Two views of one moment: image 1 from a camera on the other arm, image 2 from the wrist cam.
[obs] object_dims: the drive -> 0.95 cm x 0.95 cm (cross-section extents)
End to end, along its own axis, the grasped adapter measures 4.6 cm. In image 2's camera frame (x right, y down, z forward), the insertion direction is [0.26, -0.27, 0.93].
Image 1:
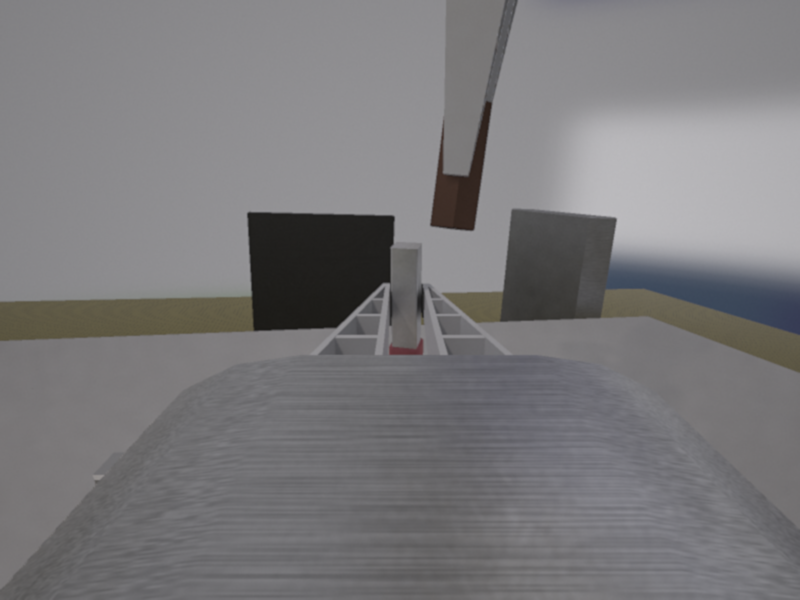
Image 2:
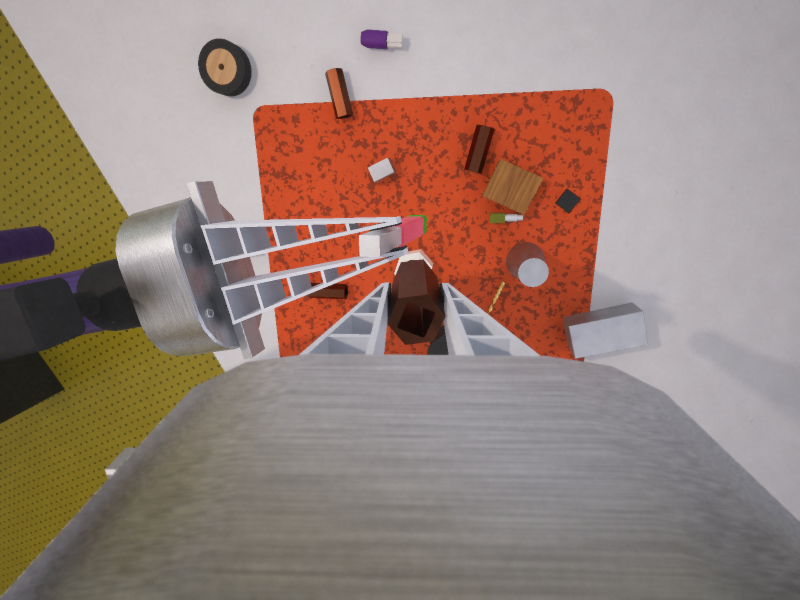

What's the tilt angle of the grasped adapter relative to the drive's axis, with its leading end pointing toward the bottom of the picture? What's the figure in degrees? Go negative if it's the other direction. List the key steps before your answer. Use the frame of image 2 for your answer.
Leading end at (414, 279)
30 mm back along its center line: (415, 303)
If it were straight, that would be at (396, 297)
The difference has a component of 5.5 px toward the bottom of the picture
At about 2.64 px/mm, that's 5.5 / 2.64 = 2.1 mm
Its rear end leans asin(2.1 / 30) = 4° that way, so its leading end points toward the top of the picture
So: -4

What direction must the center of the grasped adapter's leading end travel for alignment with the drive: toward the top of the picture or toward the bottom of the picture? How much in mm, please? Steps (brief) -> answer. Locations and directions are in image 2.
Leading end at (414, 279), drive at (369, 246)
Gap along the axis ≈ 2.4 mm
Pushed straight on, it lands at (415, 278)
Its miss has a component of 29.6 px toward the bottom of the picture
Scale that way ≈ 2.25 px/mm
Offset = 29.6 / 2.25 = 13.2 mm
So: Up, 13.2 mm

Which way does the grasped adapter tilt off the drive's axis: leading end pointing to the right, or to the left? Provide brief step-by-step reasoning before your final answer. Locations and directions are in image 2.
Leading end at (414, 279)
30 mm back along its center line: (415, 303)
If it were straight, that would be at (396, 297)
The difference has a component of 18.9 px to the right
At about 2.67 px/mm, that's 18.9 / 2.67 = 7.1 mm
Its rear end leans asin(7.1 / 30) = 14° that way, so its leading end points to the left
So: Left

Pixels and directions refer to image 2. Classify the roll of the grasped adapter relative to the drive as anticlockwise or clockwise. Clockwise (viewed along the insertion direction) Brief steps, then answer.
Across its leading end, its midline runs from (396, 272) to (432, 286)
Matched to the drive, that would run from (395, 279) to (434, 279)
So it's rolled about 22° clockwise
So: Clockwise
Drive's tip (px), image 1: (406, 245)
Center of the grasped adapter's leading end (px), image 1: (451, 228)
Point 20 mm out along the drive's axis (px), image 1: (406, 186)
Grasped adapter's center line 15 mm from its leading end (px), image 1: (456, 189)
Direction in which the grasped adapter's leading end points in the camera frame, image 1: [-0.12, 0.98, 0.14]
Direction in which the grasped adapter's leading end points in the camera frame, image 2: [0.02, -0.34, 0.94]
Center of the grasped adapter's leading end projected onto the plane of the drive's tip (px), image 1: (451, 234)
